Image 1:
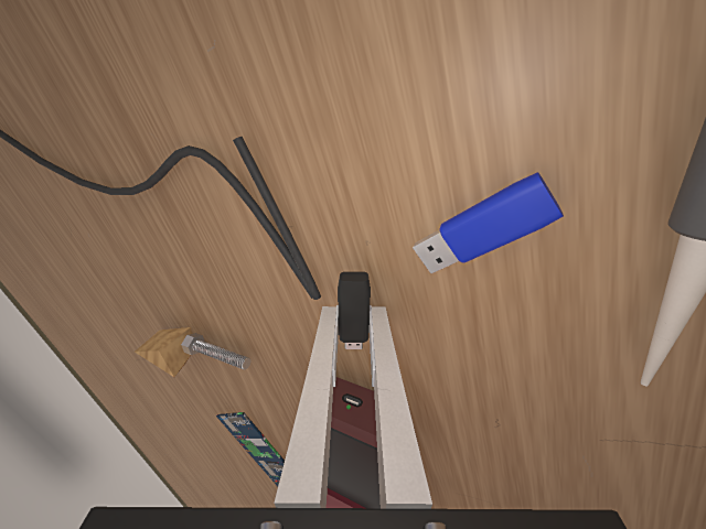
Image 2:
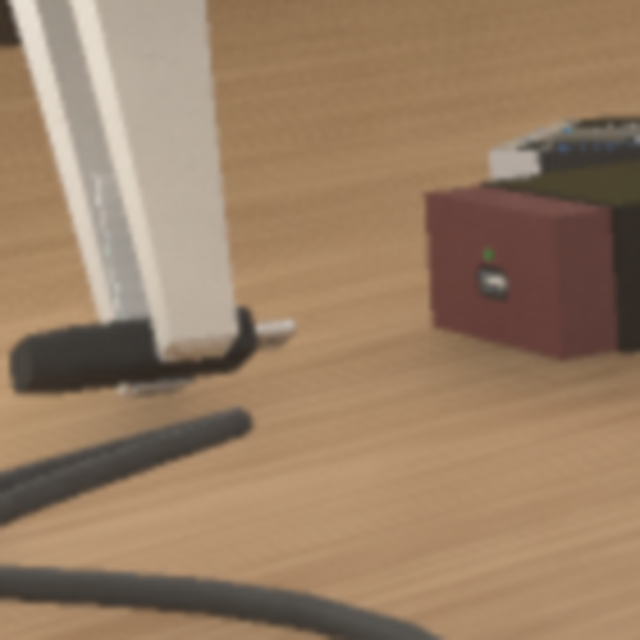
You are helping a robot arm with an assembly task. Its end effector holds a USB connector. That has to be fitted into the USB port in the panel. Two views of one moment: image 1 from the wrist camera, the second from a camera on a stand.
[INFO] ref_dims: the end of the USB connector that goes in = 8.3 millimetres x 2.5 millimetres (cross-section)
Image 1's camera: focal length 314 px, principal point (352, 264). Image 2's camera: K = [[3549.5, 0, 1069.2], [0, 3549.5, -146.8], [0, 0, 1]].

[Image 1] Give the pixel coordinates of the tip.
(353, 347)
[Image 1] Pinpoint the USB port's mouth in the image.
(352, 400)
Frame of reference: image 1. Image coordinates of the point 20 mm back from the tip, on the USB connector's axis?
(353, 315)
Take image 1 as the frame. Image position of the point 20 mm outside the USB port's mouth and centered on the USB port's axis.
(351, 373)
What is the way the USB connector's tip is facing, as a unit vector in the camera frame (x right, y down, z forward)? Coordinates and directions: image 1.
[0.00, 0.84, 0.54]
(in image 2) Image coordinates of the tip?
(287, 334)
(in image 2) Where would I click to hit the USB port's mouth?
(492, 282)
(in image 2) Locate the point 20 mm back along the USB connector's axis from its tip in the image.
(157, 349)
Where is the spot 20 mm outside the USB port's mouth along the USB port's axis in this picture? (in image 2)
(372, 300)
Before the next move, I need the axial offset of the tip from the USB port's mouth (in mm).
34.0
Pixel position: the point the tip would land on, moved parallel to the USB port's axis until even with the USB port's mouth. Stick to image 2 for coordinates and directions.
(494, 302)
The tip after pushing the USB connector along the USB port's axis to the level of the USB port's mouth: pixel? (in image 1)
(354, 395)
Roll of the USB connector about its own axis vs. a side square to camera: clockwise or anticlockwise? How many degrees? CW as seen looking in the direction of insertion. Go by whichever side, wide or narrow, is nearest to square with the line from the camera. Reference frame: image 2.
Can't tell exactly from this view: probably between 8° clockwise and 30° anticlockwise. A closer look or another angle would help.
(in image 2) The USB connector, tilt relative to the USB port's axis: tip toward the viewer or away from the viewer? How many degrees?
1° toward
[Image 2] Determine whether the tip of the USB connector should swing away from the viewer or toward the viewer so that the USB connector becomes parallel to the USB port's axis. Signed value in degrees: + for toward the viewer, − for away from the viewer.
-1
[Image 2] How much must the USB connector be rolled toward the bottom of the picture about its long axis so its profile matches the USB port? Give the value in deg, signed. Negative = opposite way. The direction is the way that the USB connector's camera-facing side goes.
24
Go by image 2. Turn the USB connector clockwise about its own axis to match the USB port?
yes
